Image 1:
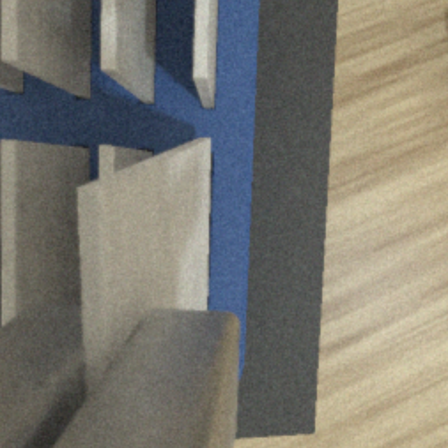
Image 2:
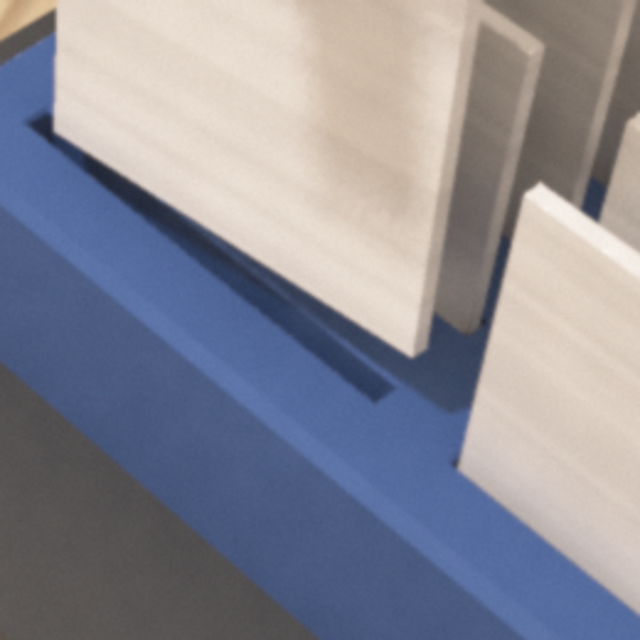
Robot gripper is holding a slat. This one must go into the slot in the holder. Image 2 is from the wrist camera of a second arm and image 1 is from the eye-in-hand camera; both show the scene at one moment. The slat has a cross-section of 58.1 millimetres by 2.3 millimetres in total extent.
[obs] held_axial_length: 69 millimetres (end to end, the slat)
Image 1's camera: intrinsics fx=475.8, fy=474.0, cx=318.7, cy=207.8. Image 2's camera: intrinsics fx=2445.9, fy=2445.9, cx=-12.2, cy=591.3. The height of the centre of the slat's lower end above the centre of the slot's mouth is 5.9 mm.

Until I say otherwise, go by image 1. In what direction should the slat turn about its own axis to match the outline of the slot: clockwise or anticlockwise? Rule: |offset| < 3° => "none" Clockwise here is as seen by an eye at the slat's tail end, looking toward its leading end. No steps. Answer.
none
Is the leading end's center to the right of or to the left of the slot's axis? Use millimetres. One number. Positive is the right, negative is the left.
0.8
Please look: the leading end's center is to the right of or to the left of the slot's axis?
Right
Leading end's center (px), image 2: [230, 235]
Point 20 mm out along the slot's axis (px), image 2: [215, 123]
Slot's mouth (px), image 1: [202, 263]
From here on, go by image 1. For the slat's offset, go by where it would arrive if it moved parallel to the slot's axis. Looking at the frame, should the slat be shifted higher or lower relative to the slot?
Lower
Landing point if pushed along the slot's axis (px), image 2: [226, 270]
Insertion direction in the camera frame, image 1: [-0.20, -0.09, 0.98]
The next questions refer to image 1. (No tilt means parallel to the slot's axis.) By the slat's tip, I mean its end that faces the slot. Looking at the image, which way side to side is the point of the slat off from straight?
Right
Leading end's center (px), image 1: [204, 251]
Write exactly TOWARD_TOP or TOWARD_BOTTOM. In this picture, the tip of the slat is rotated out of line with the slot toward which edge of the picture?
TOWARD_TOP
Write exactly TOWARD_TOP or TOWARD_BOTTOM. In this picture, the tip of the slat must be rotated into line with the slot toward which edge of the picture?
TOWARD_BOTTOM
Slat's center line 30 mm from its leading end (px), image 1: [177, 298]
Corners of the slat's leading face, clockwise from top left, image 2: [55, 132], [69, 126], [424, 349], [410, 357]
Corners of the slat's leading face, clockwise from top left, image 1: [201, 138], [211, 138], [206, 353], [197, 353]
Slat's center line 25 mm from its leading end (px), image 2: [246, 45]
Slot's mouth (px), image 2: [204, 247]
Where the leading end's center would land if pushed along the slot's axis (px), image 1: [204, 247]
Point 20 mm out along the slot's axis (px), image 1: [198, 281]
